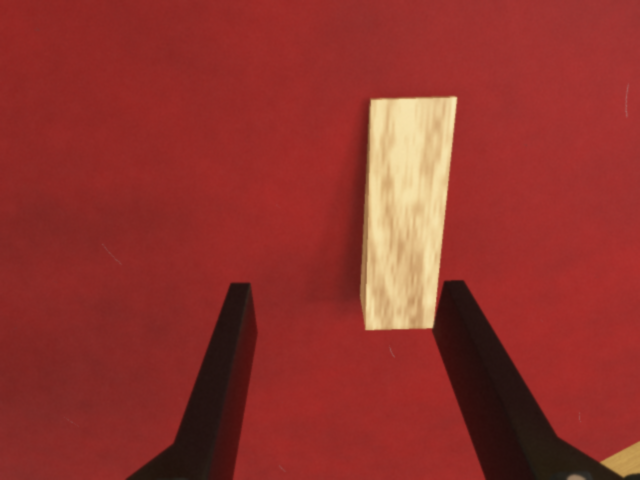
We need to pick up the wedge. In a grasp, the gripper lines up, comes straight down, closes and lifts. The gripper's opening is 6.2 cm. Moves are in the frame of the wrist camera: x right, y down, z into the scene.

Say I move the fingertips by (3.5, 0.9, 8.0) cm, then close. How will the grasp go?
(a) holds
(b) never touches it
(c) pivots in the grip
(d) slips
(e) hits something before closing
a

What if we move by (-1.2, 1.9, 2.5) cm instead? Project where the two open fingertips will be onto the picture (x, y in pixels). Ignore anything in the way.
(237, 343) and (388, 341)

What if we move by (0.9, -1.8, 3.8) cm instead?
(291, 253) and (430, 251)
